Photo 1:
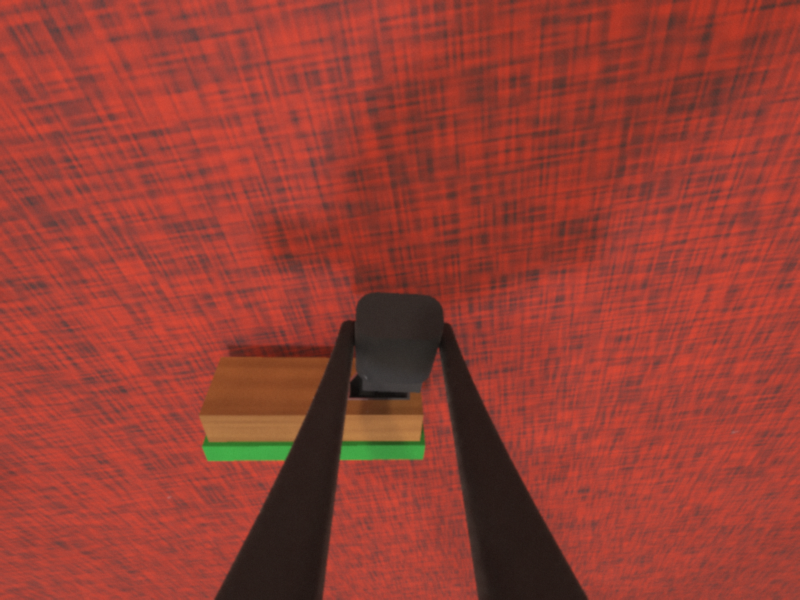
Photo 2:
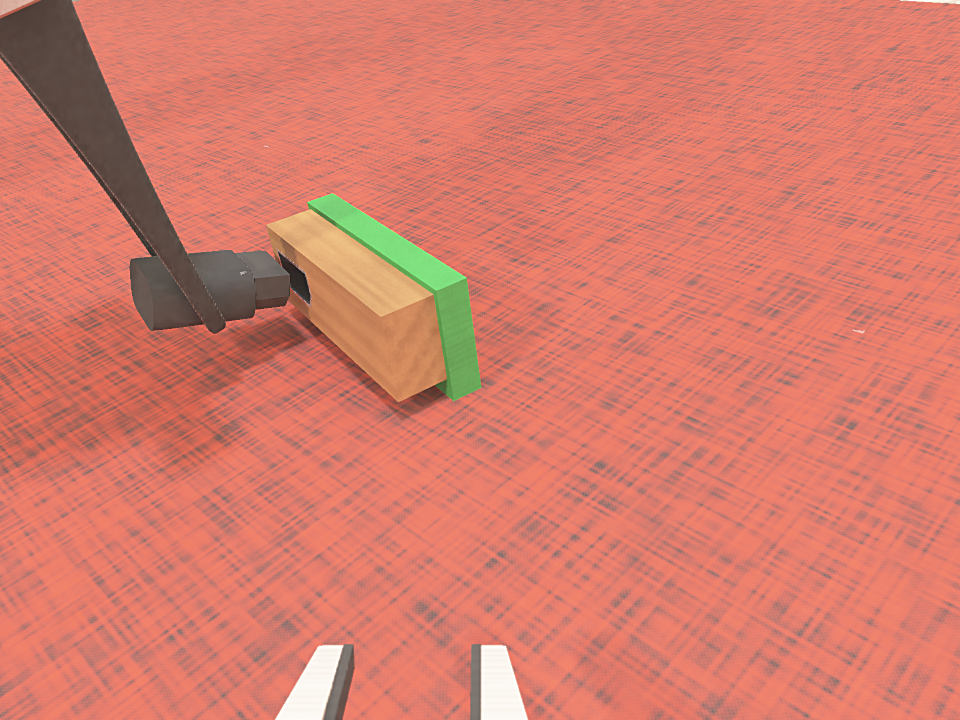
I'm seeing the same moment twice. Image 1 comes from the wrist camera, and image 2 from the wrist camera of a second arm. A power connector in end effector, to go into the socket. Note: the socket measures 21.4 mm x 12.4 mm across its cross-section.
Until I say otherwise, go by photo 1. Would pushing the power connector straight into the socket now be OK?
No. Tilt the power connector's rear end 15 degrees further from the camera, pivoting on its tip. Move the power connector 4.7 mm to the left. Then push it straight in.
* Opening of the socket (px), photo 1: (378, 384)
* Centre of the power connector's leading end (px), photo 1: (391, 376)
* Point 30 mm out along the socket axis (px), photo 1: (380, 325)
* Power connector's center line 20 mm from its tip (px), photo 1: (395, 350)
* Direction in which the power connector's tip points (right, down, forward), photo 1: [-0.08, 0.58, 0.81]
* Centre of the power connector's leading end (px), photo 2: (277, 279)
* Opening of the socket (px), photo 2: (295, 279)
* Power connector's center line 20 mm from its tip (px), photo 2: (214, 286)
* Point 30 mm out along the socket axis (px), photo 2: (204, 314)
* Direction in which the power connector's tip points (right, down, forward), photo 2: [0.83, -0.16, 0.54]
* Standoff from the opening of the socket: 4.3 mm
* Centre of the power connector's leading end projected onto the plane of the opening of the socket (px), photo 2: (289, 274)
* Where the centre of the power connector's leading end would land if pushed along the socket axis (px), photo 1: (391, 384)
